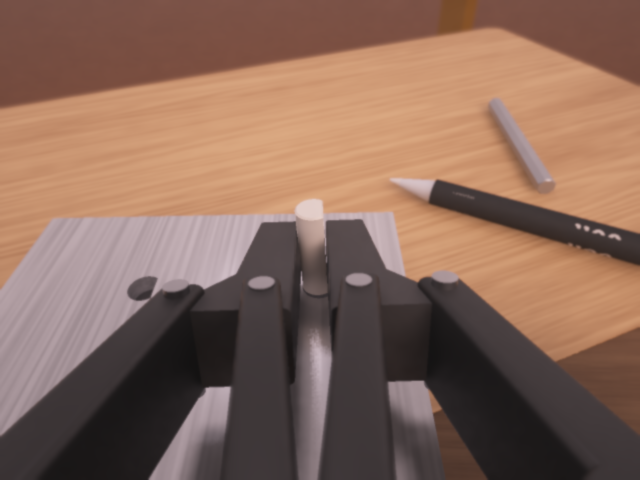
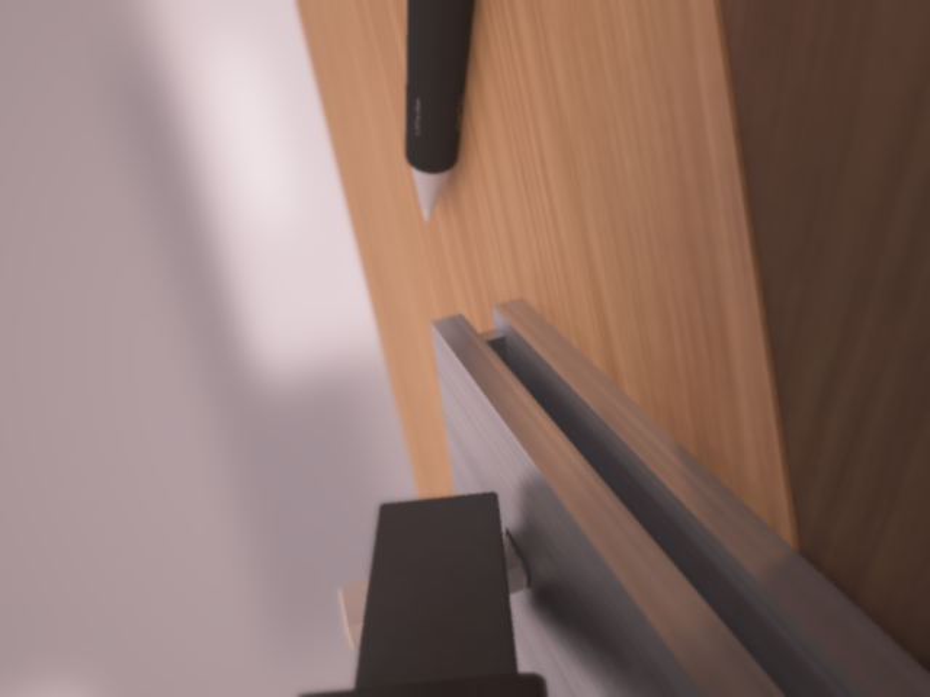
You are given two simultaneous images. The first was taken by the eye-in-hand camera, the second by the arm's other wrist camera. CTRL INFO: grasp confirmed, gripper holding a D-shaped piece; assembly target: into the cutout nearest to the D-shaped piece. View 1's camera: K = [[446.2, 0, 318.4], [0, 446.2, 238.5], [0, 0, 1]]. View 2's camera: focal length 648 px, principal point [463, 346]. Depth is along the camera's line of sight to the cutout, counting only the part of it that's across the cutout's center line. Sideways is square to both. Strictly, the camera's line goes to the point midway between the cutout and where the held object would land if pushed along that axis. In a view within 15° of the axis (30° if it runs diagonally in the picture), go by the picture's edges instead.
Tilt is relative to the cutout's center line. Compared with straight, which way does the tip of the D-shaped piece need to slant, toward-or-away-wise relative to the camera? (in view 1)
Away from the camera
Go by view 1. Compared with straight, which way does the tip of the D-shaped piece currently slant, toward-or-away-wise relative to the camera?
Toward the camera
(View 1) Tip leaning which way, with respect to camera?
Toward the camera.
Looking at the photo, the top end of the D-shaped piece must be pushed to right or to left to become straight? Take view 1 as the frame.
right
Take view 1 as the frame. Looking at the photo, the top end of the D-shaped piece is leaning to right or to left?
left
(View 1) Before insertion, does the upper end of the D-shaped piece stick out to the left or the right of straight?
left
